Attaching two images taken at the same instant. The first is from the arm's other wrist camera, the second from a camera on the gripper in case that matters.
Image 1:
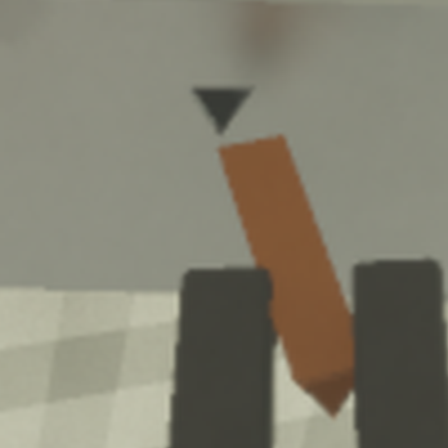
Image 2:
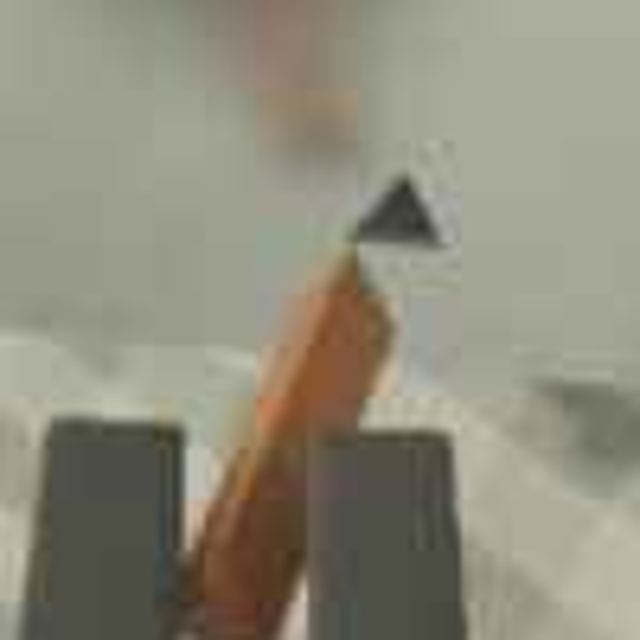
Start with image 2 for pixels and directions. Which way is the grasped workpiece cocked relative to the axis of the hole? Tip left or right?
right

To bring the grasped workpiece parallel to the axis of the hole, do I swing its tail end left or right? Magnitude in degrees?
13.7° right

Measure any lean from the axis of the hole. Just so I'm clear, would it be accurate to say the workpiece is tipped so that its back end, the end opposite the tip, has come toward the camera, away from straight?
Yes

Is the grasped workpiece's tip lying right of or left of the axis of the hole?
left
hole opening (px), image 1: (219, 104)
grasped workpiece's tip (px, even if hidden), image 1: (251, 154)
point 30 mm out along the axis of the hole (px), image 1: (203, 277)
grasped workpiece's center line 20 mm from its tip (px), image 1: (292, 275)
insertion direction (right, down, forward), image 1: [0.01, -0.67, 0.74]
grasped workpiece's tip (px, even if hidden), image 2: (349, 291)
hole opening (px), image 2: (398, 220)
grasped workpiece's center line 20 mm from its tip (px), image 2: (280, 456)
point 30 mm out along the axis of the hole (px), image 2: (417, 487)
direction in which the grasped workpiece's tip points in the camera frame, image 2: [0.25, -0.49, 0.83]
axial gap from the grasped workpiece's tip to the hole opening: 9.3 mm
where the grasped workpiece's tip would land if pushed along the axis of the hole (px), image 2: (346, 216)
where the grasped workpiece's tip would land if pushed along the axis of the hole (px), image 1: (254, 104)
